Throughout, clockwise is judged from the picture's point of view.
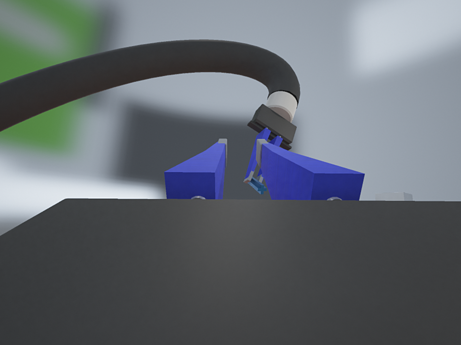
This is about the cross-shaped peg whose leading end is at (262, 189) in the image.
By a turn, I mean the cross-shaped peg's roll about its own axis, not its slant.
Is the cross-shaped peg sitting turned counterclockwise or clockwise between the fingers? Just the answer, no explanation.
counterclockwise
